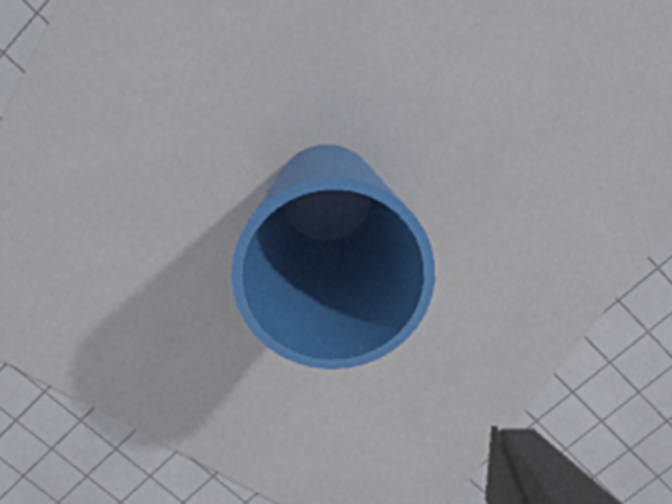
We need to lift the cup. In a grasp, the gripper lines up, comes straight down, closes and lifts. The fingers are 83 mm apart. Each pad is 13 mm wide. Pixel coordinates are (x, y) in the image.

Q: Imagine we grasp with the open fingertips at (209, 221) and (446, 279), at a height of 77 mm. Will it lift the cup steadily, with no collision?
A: Yes.
